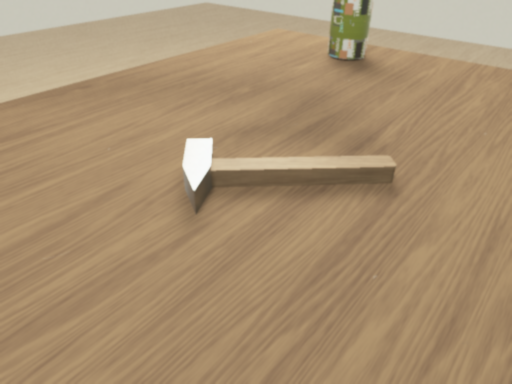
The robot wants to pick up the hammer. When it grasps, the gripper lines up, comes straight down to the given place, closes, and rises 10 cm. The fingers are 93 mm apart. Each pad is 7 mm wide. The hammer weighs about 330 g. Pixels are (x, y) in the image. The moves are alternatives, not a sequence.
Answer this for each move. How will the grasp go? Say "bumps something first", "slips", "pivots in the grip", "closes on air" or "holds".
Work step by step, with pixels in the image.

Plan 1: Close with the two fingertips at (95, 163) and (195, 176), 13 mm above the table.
Way in: a finger hits the hammer at (199, 164).
Answer: bumps something first

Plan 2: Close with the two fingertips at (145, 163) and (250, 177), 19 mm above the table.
Way in: clear.
The fingers overlap it by 4 mm from their tips.
Width at the pads: 23 mm
Once gripped, the pads press on it about 10° from head-on.
Weight: about 330 g
Center of mass: (209, 168), 19 mm horizontally from the middle of where it's gripped
The pads can hold that.
Answer: holds

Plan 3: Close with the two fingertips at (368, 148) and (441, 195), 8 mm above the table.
Way in: clear.
Between the pads: nothing. They close 2 mm to the side of it.
Answer: closes on air

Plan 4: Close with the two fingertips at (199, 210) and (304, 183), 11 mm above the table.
Way in: clear.
Between the pads: nothing. They close 7 mm to the side of it.
Answer: closes on air

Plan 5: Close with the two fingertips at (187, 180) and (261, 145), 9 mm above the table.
Way in: a finger hits the hammer at (183, 167).
Answer: bumps something first
